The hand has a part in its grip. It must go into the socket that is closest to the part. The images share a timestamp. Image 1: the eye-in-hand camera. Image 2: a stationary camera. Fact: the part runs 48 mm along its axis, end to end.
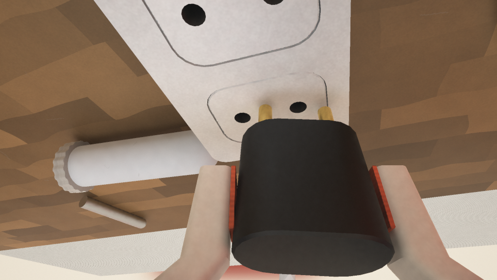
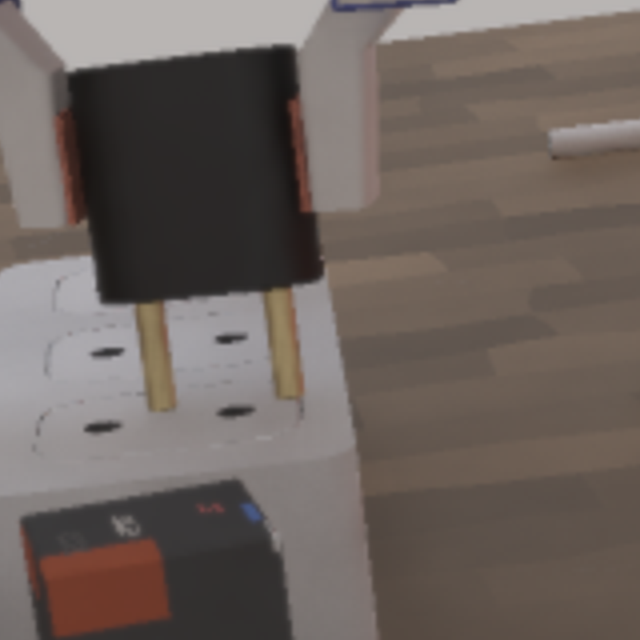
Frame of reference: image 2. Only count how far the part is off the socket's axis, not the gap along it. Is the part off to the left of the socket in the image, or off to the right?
It's off to the right.

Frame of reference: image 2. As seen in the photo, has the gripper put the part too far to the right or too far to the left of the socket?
It has put it too far to the right.

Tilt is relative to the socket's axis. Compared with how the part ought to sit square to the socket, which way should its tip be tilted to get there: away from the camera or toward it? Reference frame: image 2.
Away from the camera
